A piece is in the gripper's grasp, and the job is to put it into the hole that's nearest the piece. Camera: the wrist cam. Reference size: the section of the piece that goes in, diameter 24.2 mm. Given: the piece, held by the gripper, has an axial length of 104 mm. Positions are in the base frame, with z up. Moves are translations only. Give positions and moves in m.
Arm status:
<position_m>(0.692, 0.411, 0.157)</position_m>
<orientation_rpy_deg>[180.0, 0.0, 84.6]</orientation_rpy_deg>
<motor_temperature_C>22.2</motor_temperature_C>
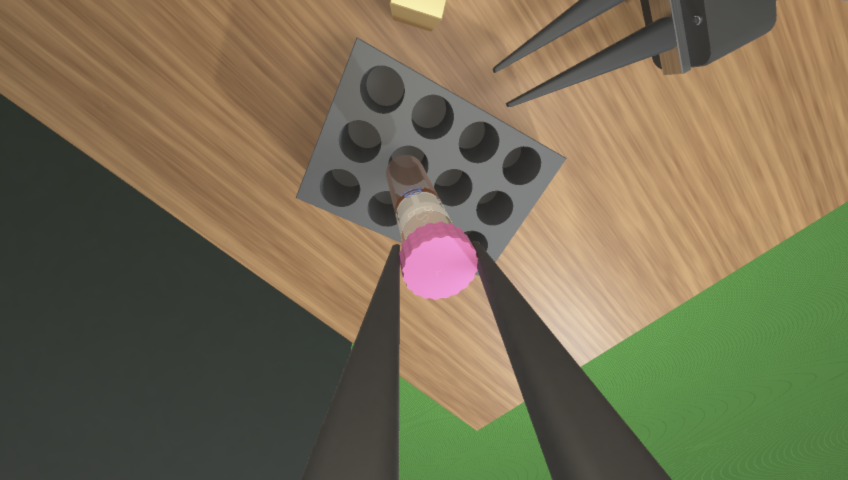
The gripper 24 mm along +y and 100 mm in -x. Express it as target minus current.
(-0.100, 0.024, 0.000)
